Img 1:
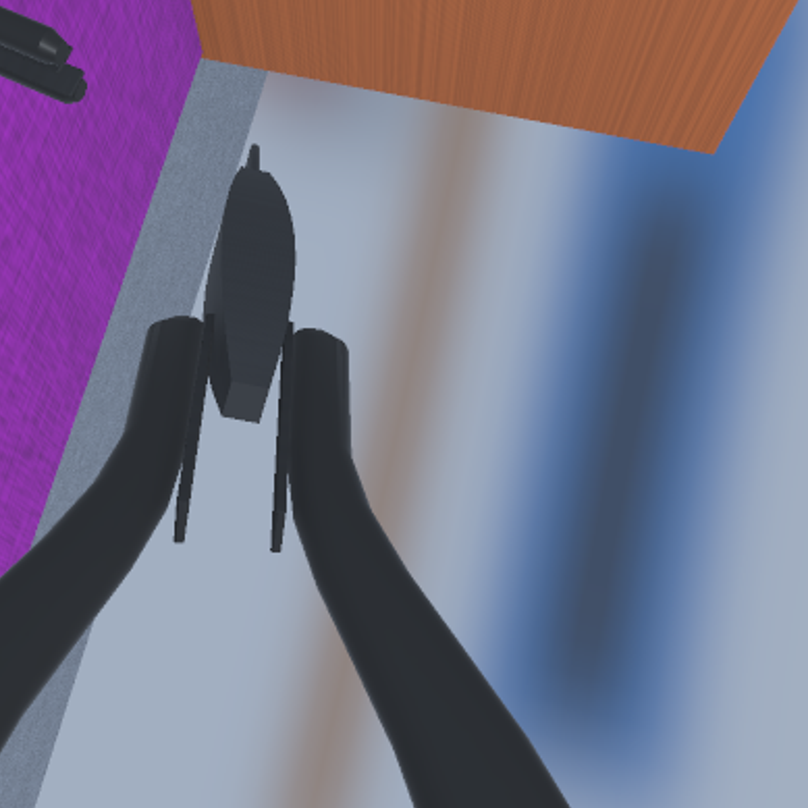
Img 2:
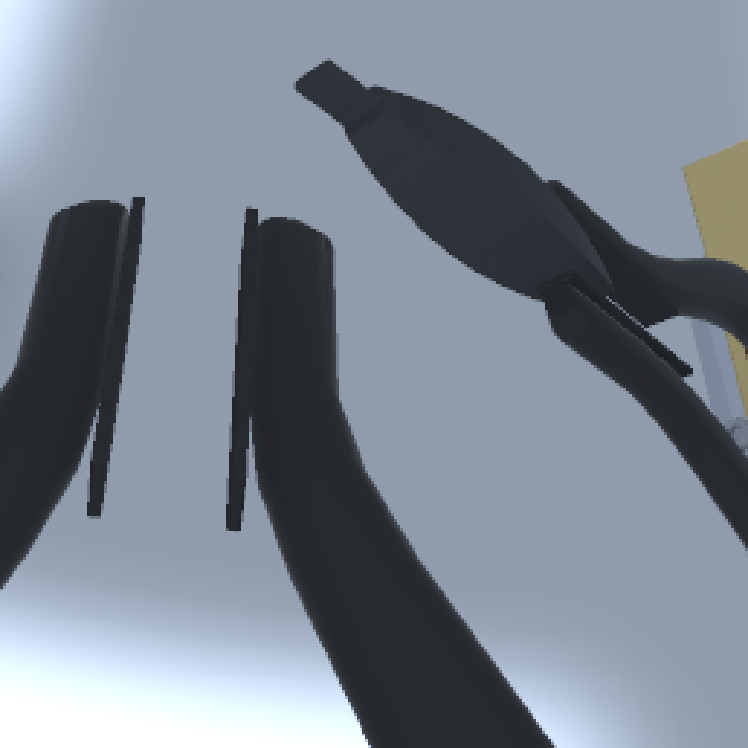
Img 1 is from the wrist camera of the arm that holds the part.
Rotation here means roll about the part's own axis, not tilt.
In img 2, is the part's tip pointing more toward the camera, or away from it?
Toward
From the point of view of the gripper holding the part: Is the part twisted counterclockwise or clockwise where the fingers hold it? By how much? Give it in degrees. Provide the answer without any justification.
Clockwise, 9 degrees
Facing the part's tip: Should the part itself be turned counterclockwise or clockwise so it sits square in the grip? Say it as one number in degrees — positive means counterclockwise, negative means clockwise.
-9
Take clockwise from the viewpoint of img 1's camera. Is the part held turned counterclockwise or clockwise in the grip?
Clockwise
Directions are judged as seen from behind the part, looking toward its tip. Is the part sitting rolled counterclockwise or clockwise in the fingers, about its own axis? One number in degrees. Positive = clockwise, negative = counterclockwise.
+9
